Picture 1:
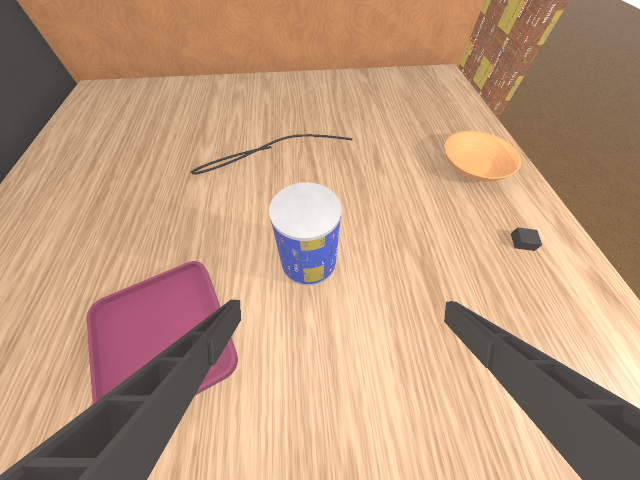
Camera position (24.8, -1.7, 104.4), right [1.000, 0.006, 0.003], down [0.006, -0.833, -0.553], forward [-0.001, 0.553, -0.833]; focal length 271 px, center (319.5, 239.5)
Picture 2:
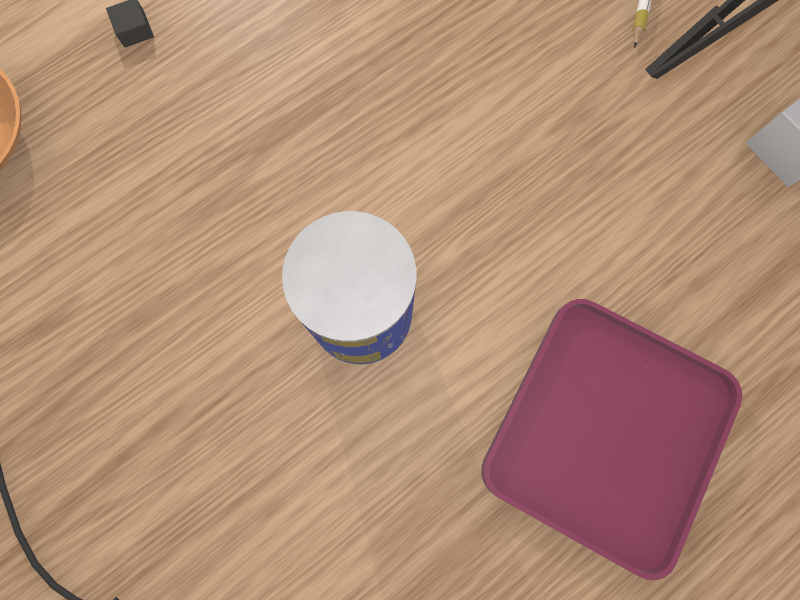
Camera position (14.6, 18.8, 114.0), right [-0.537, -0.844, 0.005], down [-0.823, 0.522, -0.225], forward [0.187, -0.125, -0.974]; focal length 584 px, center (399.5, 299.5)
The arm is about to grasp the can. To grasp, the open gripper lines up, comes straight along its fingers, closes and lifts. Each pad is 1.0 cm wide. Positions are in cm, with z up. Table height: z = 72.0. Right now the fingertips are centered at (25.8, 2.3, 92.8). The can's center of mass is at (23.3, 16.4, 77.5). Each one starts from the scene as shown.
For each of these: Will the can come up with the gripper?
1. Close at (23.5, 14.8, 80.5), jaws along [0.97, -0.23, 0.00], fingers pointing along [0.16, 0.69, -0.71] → Yes.
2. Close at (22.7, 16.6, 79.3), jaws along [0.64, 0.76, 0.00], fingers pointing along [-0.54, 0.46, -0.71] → Yes.
